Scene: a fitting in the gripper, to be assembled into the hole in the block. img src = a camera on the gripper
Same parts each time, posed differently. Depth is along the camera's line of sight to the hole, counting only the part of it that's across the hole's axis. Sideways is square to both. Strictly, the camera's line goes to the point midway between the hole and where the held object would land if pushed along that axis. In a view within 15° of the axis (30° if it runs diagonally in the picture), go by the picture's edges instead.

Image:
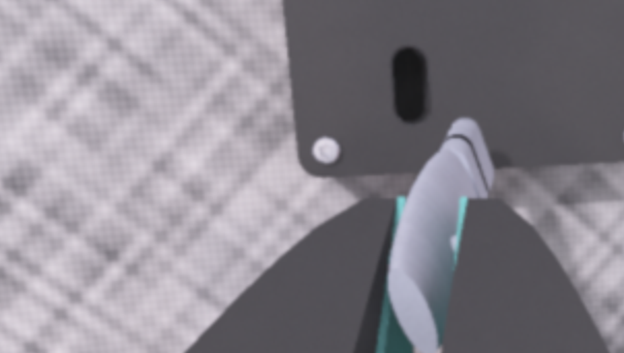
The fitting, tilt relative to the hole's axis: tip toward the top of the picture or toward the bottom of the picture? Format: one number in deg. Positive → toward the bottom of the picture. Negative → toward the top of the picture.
-12.8

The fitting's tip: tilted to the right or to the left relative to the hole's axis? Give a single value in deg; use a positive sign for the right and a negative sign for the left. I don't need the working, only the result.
13.4

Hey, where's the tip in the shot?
[473, 151]

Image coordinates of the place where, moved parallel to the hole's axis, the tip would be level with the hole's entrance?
[466, 146]

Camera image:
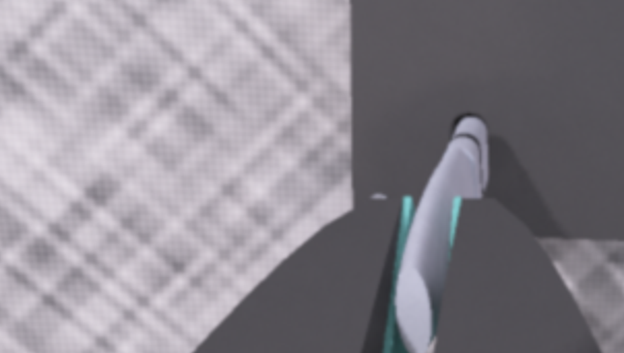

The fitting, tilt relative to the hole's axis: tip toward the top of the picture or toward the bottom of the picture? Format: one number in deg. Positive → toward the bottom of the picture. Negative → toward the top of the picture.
-6.7

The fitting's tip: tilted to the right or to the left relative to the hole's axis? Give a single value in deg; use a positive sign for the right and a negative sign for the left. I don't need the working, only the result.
6.1

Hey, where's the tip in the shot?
[473, 151]

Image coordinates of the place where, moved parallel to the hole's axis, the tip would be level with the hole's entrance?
[473, 144]

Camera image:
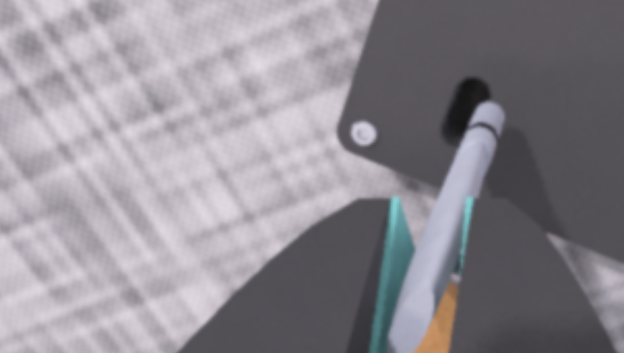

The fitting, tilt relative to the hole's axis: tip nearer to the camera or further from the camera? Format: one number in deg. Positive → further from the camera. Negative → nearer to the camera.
-4.3

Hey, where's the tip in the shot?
[481, 133]

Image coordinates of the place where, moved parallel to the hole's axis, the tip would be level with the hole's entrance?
[487, 118]

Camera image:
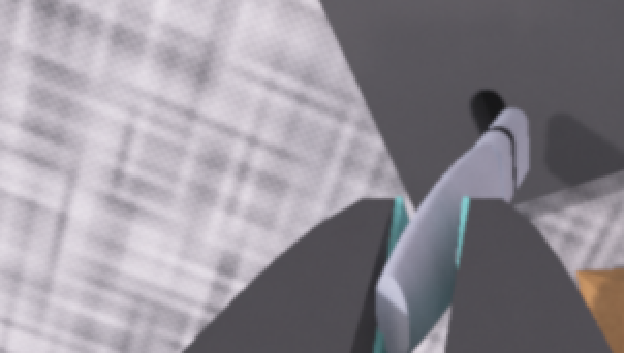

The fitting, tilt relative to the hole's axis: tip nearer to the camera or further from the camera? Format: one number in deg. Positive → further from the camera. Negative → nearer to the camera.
-5.6

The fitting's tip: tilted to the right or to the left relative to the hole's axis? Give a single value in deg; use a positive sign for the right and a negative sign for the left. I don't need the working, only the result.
8.6

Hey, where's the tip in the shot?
[515, 142]

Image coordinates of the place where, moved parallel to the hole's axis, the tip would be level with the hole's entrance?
[518, 125]

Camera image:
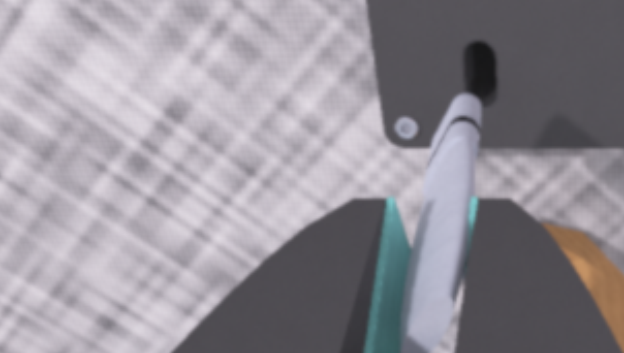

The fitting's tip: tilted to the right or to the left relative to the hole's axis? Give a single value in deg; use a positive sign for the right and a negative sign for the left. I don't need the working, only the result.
-3.5

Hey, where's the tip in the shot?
[456, 124]

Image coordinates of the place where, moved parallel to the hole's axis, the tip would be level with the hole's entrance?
[473, 72]

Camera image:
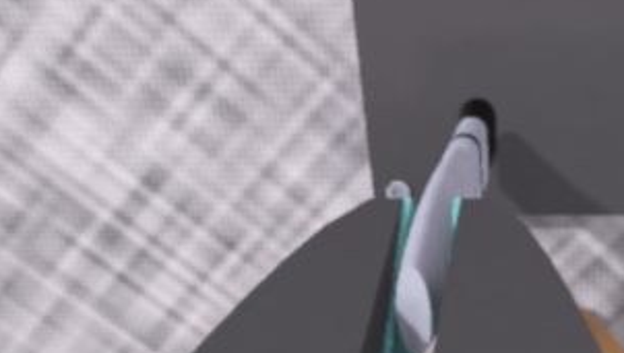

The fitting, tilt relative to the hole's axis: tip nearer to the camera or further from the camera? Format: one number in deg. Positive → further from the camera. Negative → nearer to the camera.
0.0

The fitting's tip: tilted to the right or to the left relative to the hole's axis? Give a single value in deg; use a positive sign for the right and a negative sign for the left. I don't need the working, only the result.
0.0

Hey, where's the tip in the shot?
[473, 151]

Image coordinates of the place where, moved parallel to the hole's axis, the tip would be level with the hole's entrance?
[479, 136]

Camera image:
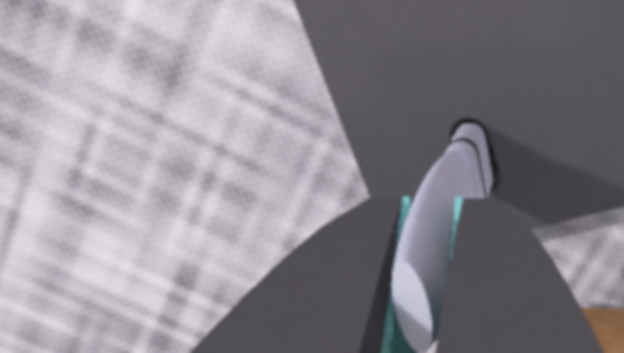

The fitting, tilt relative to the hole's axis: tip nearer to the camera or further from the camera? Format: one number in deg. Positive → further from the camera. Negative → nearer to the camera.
0.9

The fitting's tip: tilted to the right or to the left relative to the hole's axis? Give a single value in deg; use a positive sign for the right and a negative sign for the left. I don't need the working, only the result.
0.5

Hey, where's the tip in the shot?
[474, 157]

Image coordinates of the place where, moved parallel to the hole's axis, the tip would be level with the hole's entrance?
[475, 154]

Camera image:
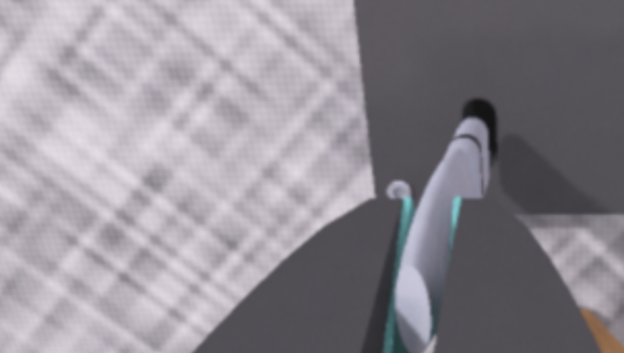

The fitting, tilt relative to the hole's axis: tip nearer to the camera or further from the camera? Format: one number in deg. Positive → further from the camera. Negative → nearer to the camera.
0.2

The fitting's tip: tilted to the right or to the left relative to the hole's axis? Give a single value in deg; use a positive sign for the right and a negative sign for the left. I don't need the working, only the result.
0.3

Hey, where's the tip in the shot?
[474, 152]

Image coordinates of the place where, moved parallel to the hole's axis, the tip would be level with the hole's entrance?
[480, 136]
